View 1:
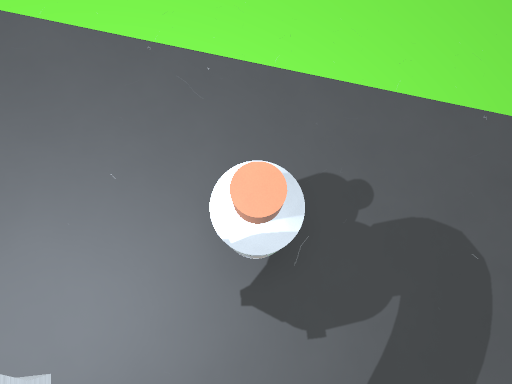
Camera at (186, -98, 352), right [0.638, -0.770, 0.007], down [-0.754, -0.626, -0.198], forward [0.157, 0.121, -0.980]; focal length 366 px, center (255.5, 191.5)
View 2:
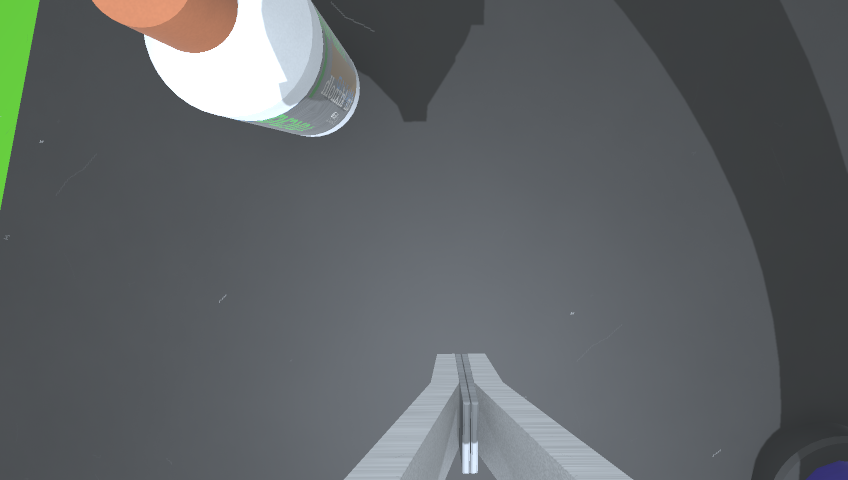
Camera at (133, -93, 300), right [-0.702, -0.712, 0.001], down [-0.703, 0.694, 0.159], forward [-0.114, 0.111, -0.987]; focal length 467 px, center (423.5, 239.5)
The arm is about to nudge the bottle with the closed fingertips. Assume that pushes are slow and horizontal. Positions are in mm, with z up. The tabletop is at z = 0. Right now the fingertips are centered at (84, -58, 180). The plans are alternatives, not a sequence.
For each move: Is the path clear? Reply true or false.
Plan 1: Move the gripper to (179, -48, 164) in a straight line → true
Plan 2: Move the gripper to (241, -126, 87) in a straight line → false
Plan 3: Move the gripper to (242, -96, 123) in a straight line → false
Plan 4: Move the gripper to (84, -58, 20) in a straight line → true
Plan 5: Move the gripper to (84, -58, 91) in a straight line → true
